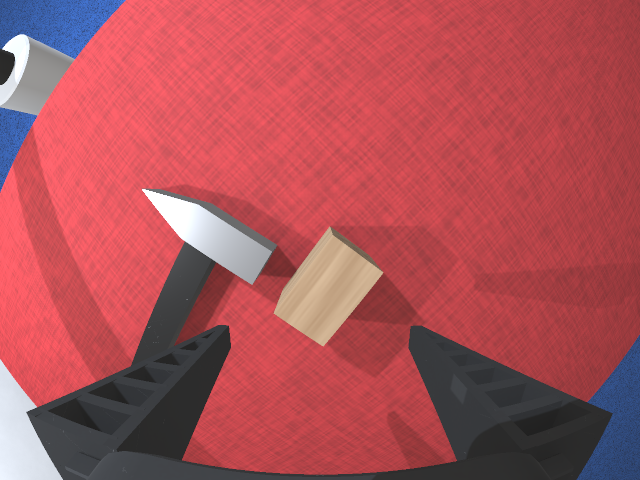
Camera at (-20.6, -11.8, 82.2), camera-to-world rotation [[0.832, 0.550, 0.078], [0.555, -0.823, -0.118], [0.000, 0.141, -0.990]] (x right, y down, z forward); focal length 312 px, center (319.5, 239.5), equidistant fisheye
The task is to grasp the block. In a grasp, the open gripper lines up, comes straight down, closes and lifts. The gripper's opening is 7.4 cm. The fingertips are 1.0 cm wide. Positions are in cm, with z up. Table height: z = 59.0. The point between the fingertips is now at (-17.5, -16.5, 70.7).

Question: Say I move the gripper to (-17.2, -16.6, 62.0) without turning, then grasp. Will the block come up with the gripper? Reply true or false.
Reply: true

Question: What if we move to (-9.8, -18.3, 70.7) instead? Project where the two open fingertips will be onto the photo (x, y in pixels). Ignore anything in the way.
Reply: (355, 439) and (491, 421)

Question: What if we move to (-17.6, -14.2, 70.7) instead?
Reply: (256, 292) and (441, 291)

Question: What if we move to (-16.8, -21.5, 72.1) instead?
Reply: (190, 431) and (355, 441)

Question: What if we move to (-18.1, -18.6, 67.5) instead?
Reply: (218, 332) and (358, 335)

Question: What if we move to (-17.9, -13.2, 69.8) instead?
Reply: (265, 262) and (441, 262)

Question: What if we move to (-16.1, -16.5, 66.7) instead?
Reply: (271, 317) and (408, 316)

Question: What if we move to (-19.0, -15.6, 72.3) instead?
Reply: (195, 313) and (405, 315)

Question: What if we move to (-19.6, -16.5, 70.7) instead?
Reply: (187, 307) and (368, 312)
